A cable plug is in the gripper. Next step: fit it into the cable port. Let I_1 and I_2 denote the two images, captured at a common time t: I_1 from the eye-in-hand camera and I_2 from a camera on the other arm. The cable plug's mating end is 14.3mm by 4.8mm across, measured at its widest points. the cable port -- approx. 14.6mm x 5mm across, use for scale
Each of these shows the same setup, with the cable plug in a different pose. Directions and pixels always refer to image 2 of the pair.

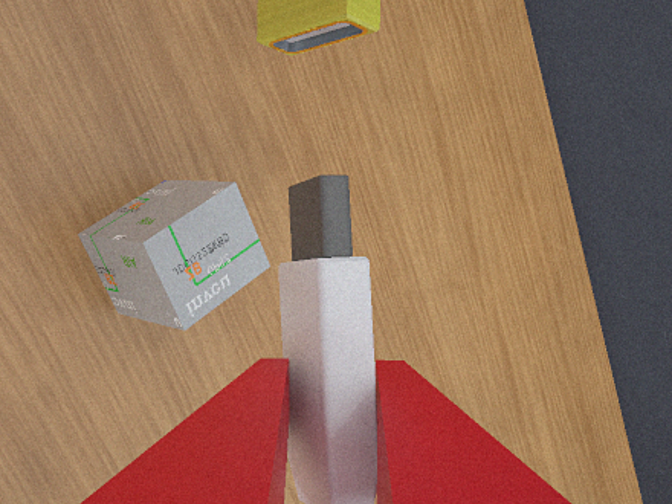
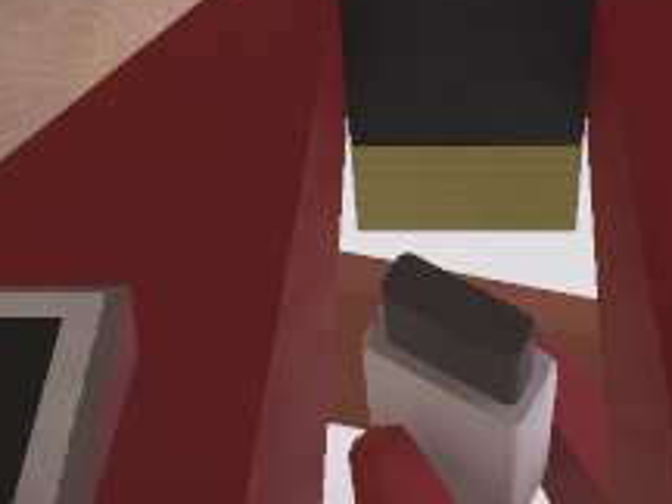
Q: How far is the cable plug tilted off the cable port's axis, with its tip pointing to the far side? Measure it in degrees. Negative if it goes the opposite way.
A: -6
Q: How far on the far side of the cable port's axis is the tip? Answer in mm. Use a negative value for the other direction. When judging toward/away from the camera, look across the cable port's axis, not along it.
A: 1.4

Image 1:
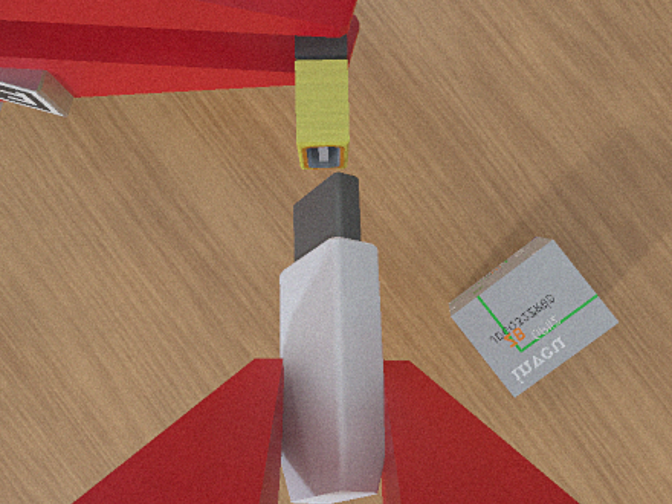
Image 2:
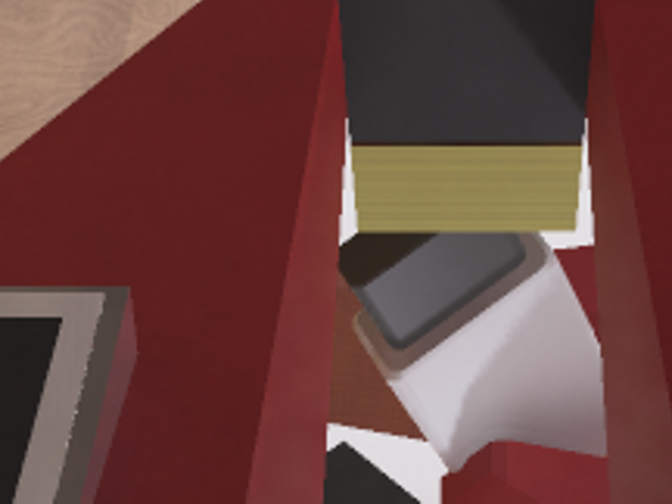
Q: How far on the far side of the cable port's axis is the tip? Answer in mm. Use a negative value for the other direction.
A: 0.2

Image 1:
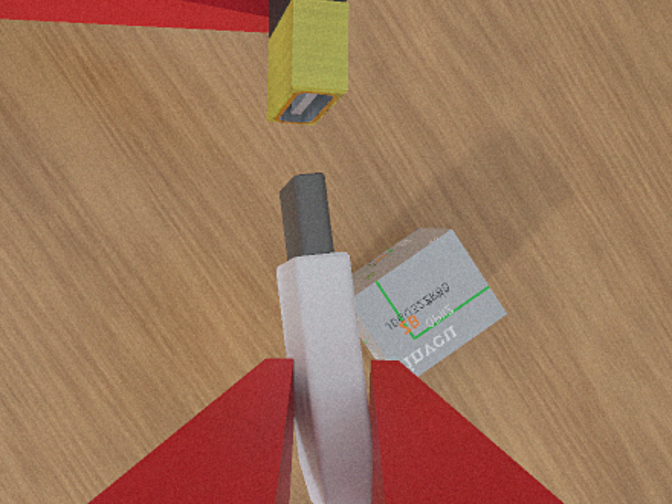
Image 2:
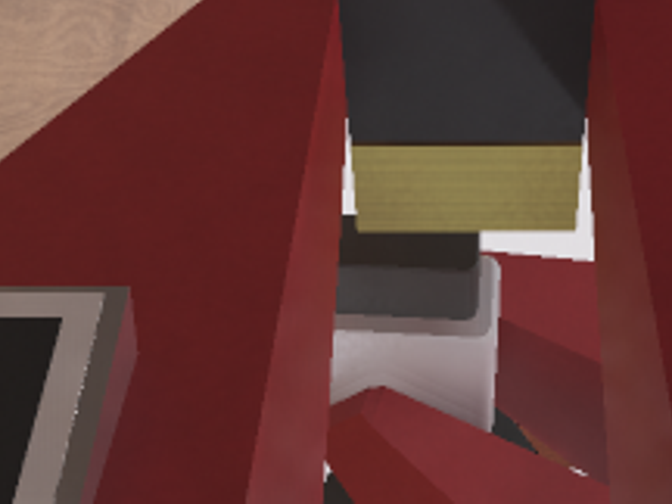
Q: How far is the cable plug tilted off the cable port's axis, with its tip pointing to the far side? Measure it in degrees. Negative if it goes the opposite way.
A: -8
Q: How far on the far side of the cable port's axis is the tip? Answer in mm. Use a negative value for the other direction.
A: 1.2

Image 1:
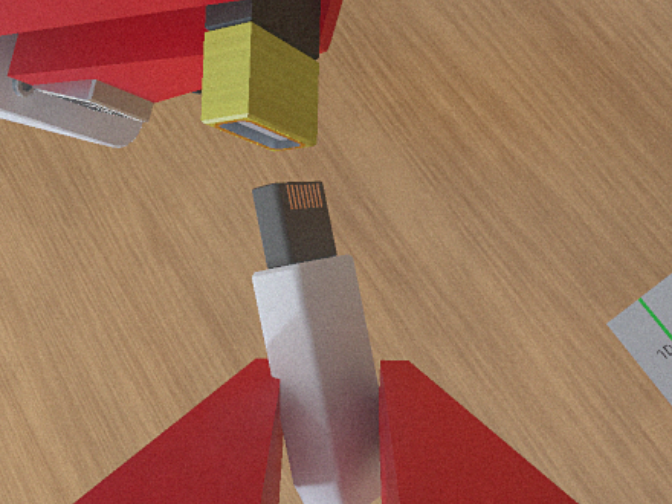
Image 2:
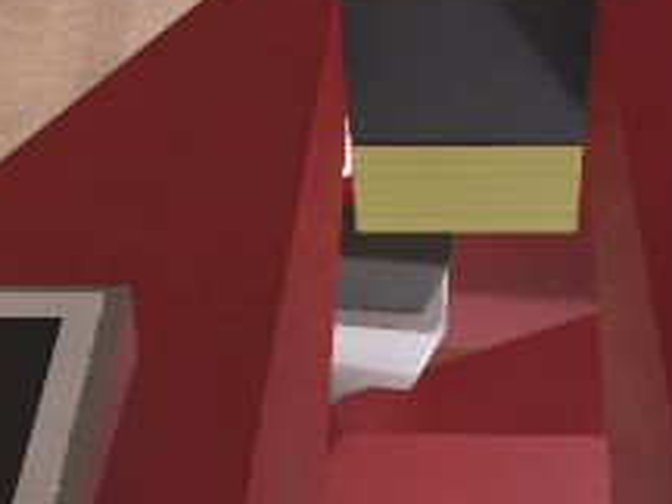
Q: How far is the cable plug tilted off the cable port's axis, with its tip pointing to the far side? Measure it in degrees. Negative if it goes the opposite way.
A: -8
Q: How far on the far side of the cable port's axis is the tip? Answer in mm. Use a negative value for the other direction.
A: 0.0

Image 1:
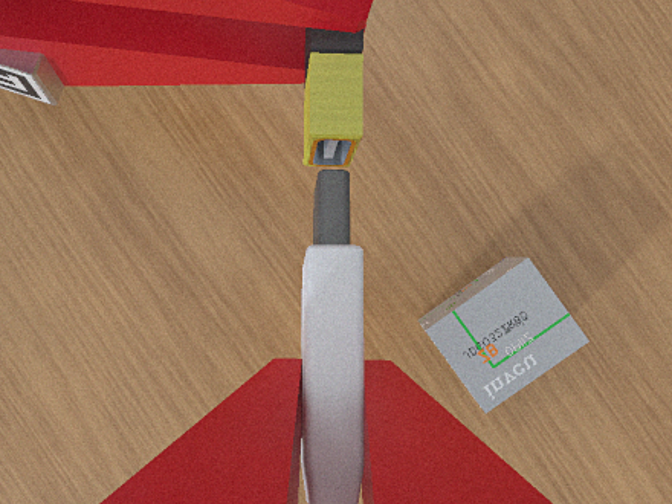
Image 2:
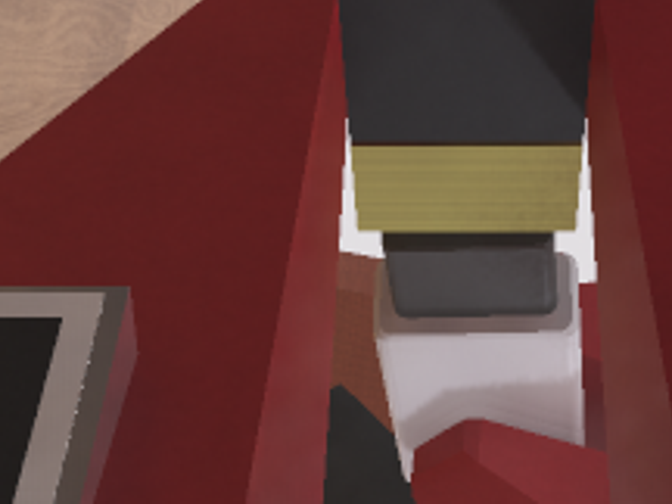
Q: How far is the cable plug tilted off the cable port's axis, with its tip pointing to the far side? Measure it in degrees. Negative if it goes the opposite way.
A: 0
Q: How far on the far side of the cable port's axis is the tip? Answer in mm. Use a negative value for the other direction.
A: 0.0
